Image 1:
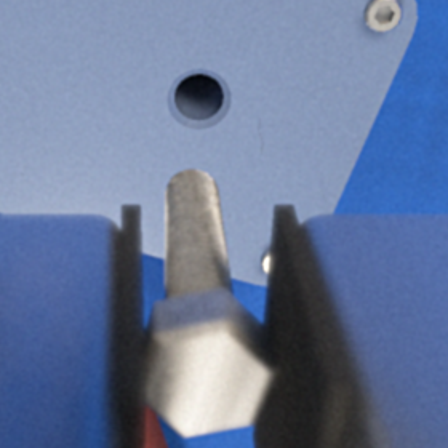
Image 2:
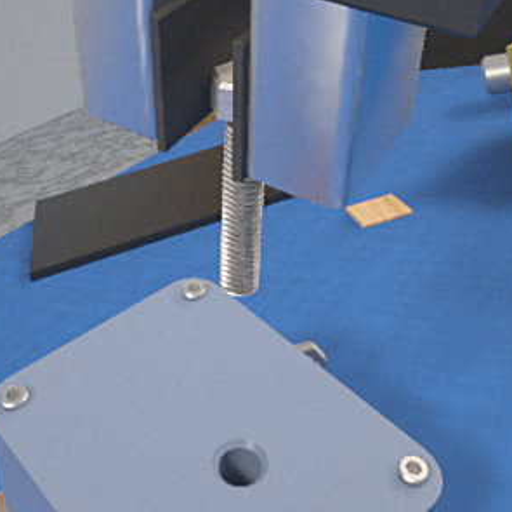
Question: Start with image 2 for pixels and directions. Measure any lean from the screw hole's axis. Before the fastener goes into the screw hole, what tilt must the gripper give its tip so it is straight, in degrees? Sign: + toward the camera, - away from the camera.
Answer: -2°

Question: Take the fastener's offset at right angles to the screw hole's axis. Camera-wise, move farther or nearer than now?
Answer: Nearer

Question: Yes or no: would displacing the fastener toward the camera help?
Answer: Yes

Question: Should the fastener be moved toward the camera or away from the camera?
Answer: toward the camera

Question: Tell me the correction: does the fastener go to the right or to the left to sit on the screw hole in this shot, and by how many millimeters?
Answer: To the right, 1 millimeter
